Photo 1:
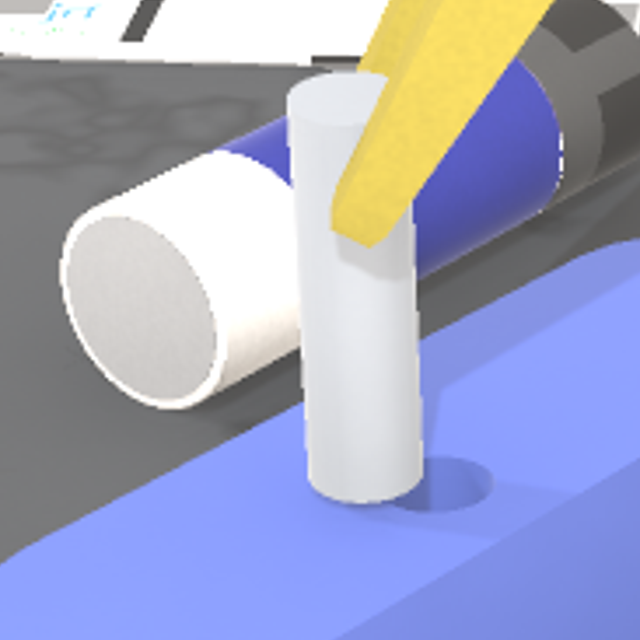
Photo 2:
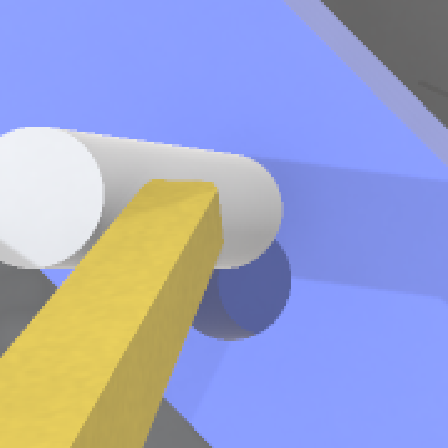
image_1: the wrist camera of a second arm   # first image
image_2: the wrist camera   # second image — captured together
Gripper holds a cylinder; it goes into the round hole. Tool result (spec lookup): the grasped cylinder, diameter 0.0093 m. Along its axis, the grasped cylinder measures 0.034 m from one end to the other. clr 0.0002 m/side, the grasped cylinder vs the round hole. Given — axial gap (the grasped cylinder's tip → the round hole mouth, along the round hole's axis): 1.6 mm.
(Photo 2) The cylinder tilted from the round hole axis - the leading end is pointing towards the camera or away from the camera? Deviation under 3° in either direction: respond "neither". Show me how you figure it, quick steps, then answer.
Leading end at (225, 211)
30 mm back along its center line: (60, 199)
If it were straight, that would be at (89, 199)
The difference has a component of 30.0 px away from the camera
At about 15.04 px/mm, that's 30.0 / 15.04 = 2.0 mm
Its back end leans asin(2.0 / 30) = 4° that way, so its leading end points towards the camera
Answer: Towards

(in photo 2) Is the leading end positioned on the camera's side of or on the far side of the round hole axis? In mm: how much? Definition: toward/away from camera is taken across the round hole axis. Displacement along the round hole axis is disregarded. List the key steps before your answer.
Photo 2: leading end at (225, 211), round hole at (232, 281)
Photo 1: leading end at (365, 472), round hole at (436, 484)
Let g be the gap along the axis, d the offset away from photo 2's camera, and s the offset downward in photo 2
s ≈ -5.6 mm
In photo 2 it looks 0.6 mm out along the axis: 0.29 g + 0.96 d + 0.05 s = 0.6
In photo 1 it looks 1.2 mm out along the axis: 0.88 g - 0.48 d = 1.2
Solving: g = 1.6 mm, d = 0.4 mm
Answer: Far side, 0.4 mm

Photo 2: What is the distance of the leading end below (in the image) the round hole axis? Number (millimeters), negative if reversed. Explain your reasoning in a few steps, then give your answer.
Leading end at (225, 211), round hole at (232, 281)
Gap along the axis ≈ 1.6 mm
Pushed straight in, it lands at (231, 211)
Its miss has a component of 69.7 px up in the image
Scale that way ≈ 12.41 px/mm
Offset = 69.7 / 12.41 = 5.6 mm
Answer: -5.6
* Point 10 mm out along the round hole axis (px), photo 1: (432, 374)
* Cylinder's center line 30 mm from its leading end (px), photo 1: (349, 142)
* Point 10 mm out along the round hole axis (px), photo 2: (193, 282)
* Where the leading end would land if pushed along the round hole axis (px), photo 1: (366, 489)
